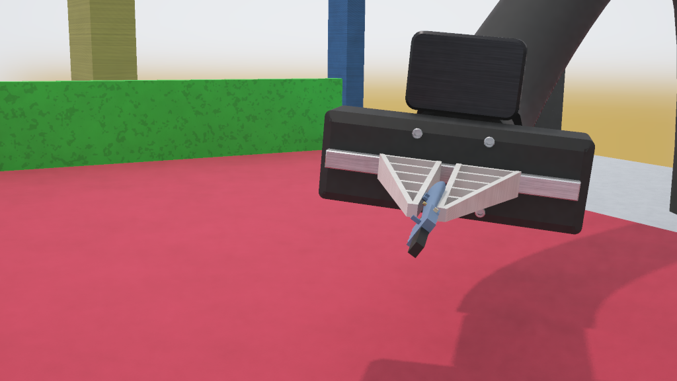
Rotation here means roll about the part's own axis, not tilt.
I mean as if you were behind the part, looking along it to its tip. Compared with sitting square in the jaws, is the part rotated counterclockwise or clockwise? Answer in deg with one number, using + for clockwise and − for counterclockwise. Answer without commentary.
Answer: -31

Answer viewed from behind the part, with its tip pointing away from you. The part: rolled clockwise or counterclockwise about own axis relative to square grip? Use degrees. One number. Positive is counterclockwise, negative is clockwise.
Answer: 31

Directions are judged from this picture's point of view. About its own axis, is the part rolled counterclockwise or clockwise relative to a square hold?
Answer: Clockwise
